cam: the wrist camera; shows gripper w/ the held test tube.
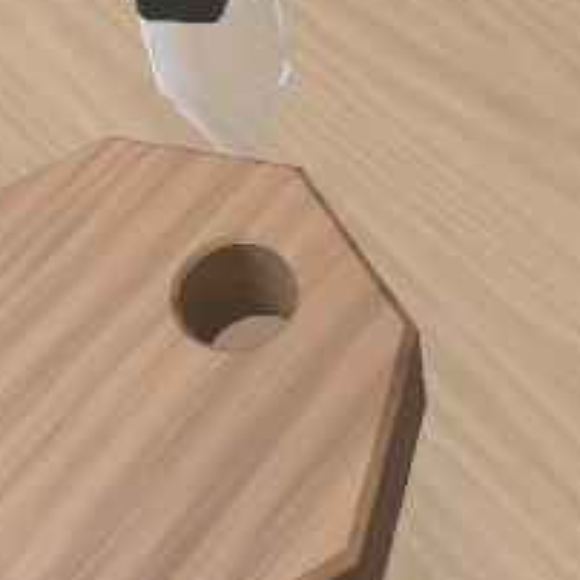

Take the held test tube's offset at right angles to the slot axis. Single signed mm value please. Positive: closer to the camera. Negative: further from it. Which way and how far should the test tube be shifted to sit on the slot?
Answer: -12.8

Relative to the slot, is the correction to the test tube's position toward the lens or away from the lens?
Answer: Away from the lens

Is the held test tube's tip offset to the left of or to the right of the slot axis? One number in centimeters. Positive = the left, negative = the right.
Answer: -0.47

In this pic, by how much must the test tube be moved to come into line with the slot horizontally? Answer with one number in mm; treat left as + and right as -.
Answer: +4.7 mm

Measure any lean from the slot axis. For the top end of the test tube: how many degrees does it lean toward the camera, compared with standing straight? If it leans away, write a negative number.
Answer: -4.1°

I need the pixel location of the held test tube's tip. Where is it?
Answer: (242, 147)

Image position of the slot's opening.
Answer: (236, 291)

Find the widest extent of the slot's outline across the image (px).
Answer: 122 px

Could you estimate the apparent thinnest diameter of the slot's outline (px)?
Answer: 104 px

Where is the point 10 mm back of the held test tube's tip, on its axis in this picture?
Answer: (223, 67)

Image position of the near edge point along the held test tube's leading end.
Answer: (245, 158)

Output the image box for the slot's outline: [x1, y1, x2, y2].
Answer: [176, 239, 297, 346]

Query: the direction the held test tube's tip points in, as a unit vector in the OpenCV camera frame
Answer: [0.18, 0.70, 0.69]

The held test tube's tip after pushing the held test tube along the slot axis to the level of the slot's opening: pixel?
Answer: (302, 372)

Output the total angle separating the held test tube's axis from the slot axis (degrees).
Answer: 4.3°
